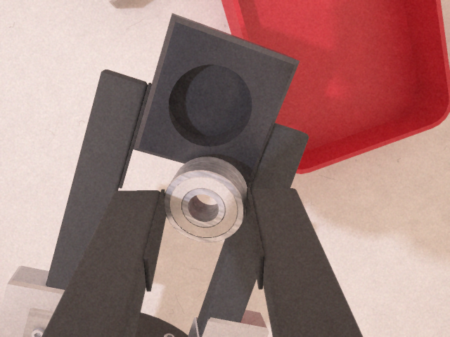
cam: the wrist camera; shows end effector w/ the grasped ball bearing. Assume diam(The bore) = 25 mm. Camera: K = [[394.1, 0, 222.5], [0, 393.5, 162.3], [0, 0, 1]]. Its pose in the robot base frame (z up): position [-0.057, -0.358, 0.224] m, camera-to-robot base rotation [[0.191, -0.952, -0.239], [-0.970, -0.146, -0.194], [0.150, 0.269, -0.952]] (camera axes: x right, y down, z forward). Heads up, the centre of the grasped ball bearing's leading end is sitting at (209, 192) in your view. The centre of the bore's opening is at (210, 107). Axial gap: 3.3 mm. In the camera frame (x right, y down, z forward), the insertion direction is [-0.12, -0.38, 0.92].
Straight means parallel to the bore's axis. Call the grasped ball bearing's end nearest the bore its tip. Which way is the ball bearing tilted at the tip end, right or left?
Right

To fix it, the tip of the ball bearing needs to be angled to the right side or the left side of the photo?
It needs to be angled to the left side.

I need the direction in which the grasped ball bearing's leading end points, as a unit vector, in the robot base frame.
[0.18, -0.27, -0.95]

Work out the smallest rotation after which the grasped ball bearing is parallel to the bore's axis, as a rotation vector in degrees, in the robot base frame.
[15, 4, 2]

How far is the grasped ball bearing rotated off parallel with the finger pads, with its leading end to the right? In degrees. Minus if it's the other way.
10.4

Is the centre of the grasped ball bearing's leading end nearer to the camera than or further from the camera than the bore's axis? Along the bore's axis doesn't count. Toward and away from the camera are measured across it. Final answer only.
Further
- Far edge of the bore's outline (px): (219, 145)
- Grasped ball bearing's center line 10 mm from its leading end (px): (203, 207)
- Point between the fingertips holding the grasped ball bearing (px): (206, 202)
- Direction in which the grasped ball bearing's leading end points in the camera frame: [0.15, -0.39, 0.91]
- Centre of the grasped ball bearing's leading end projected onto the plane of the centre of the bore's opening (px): (208, 187)
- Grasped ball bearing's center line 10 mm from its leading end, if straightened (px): (212, 207)
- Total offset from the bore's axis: 27 mm
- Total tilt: 15.4°
